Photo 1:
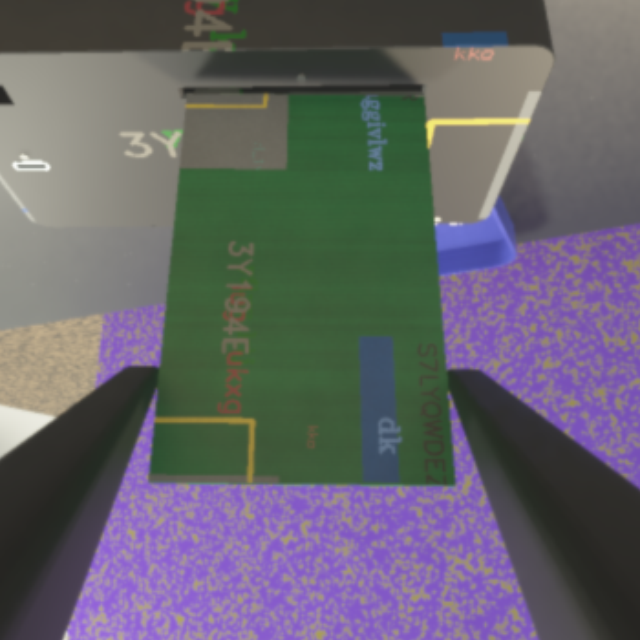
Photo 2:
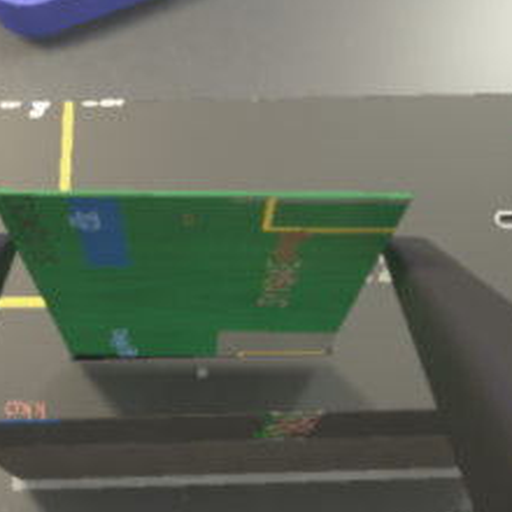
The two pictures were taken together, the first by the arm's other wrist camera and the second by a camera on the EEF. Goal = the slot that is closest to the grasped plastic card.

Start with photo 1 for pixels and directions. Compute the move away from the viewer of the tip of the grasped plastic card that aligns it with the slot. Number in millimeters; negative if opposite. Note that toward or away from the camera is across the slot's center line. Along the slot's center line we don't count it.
1.2
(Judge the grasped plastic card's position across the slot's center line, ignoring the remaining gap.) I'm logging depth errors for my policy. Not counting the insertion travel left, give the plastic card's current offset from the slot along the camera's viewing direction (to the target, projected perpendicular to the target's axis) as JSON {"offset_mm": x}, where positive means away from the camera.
{"offset_mm": -1.2}
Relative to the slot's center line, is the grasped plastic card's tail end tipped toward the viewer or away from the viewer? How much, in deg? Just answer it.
0 degrees
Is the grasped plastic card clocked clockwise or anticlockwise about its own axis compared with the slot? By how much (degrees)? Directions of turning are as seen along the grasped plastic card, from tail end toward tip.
2 degrees clockwise
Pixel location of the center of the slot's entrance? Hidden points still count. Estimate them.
(302, 91)
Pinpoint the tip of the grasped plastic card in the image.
(305, 95)
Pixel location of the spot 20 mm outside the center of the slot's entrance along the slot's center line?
(301, 163)
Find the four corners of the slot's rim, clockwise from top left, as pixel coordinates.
(181, 89), (423, 86), (422, 93), (183, 96)
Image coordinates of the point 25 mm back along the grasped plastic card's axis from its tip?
(305, 189)
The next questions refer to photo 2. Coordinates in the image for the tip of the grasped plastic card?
(197, 354)
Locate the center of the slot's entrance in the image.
(201, 351)
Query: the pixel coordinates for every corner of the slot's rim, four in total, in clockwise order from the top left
(73, 348), (328, 342), (329, 353), (72, 360)
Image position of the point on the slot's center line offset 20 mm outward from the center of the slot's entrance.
(202, 326)
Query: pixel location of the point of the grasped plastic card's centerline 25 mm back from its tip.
(198, 322)
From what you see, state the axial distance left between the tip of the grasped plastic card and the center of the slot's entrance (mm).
2.2
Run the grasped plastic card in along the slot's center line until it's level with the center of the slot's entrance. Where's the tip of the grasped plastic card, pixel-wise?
(197, 356)
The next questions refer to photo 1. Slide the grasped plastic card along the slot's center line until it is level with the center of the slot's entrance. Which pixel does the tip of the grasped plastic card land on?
(305, 87)
